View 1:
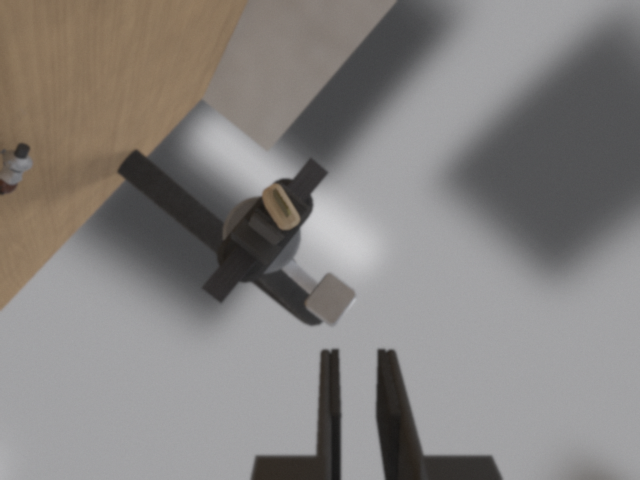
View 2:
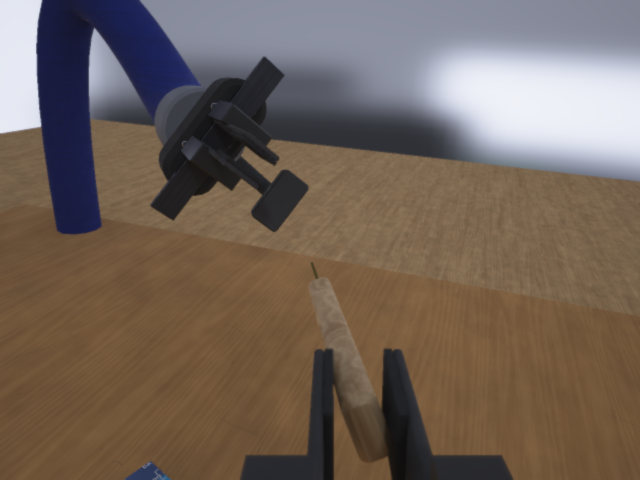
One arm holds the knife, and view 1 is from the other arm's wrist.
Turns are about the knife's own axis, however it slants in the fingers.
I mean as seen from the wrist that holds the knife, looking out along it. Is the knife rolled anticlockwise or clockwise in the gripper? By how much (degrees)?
19 degrees anticlockwise
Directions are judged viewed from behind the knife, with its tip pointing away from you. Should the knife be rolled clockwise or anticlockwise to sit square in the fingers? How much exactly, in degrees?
19 degrees clockwise
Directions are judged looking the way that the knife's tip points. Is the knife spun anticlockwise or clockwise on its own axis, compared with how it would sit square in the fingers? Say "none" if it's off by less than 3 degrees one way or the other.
Anticlockwise
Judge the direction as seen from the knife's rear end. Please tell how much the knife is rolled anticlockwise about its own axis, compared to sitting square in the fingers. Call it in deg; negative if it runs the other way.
19
